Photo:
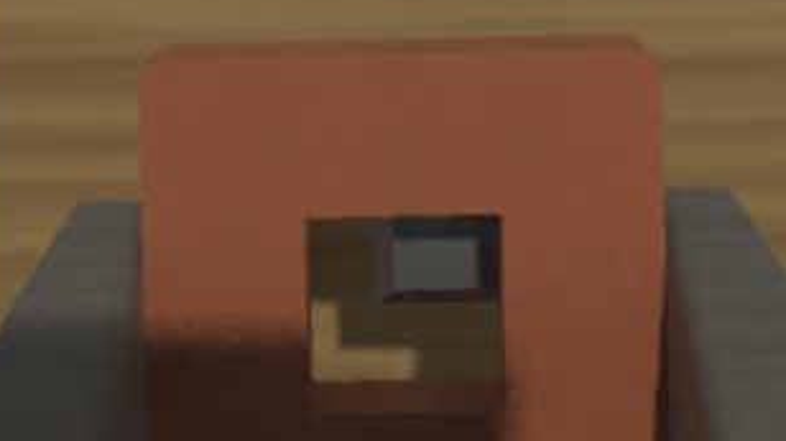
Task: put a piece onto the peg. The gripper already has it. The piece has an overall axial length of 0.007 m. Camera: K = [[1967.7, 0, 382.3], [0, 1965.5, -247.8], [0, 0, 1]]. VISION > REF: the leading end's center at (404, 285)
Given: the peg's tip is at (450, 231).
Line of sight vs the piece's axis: 15.4°
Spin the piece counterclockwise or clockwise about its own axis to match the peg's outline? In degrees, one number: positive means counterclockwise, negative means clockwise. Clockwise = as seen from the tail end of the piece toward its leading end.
0.0
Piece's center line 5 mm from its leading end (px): (405, 305)
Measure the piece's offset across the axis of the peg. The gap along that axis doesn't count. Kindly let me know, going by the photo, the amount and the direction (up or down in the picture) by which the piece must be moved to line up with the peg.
Up, 2 mm
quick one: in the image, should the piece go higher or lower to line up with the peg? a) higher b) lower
a
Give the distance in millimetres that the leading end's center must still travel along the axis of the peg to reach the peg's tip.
Hard to tell from nearly end-on: about 3 to 20 mm. A side view would settle it.
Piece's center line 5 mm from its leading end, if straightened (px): (405, 304)
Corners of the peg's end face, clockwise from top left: (391, 175), (506, 172), (509, 287), (394, 290)
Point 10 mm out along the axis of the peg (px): (454, 265)
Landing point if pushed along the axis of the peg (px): (404, 259)
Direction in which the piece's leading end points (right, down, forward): [0.00, 0.00, 1.00]
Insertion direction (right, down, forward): [0.00, 0.00, 1.00]
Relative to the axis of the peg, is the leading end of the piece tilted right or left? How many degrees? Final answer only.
0.0°
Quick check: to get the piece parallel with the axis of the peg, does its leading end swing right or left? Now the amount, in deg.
0.0°
